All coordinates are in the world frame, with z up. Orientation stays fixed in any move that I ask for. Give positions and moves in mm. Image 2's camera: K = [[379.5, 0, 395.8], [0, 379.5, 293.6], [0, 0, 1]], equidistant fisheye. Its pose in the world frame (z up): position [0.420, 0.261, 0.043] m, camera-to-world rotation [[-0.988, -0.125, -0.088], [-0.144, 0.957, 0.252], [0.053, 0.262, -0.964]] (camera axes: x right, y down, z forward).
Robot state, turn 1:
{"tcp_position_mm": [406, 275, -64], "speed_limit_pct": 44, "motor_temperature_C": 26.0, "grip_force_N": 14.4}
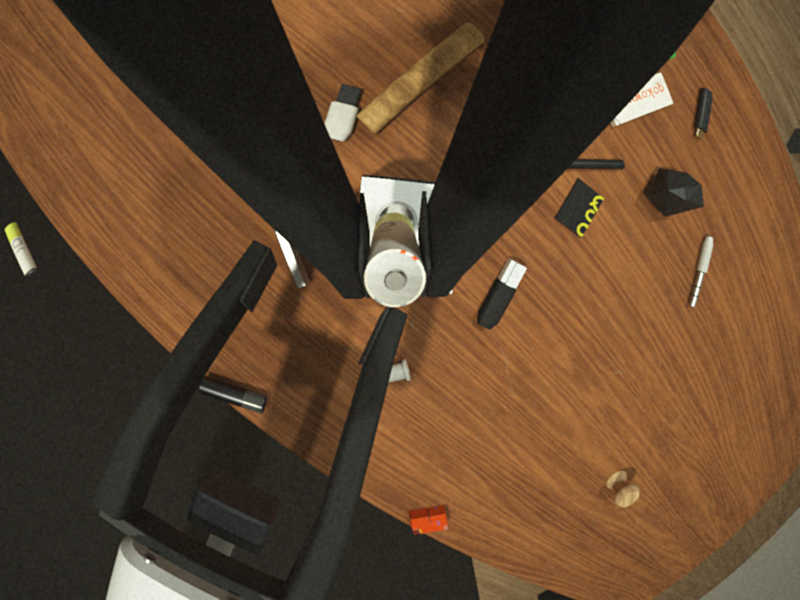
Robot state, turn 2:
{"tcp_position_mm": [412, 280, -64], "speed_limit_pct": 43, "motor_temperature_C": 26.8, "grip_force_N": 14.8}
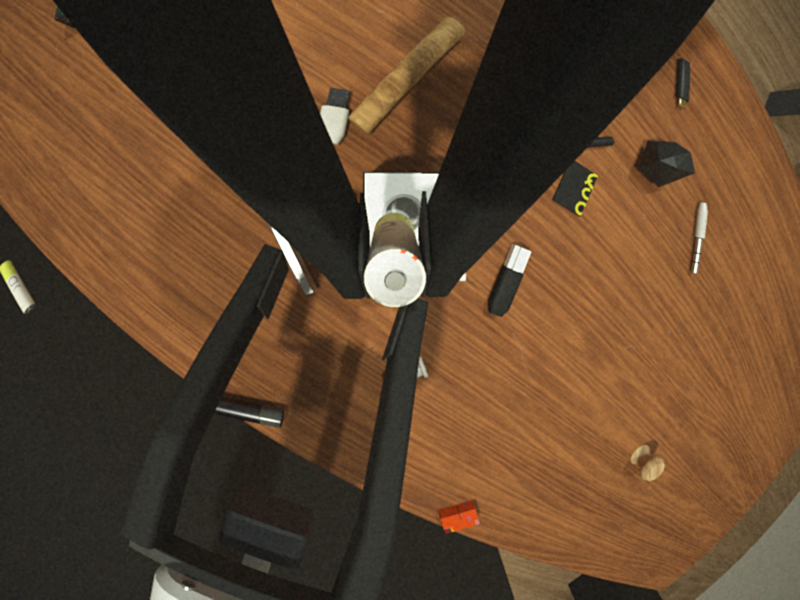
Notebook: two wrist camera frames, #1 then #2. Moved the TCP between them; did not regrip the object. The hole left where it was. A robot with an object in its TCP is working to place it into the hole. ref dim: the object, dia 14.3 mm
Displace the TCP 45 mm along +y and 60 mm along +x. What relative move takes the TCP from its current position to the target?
[60, 45, 0]
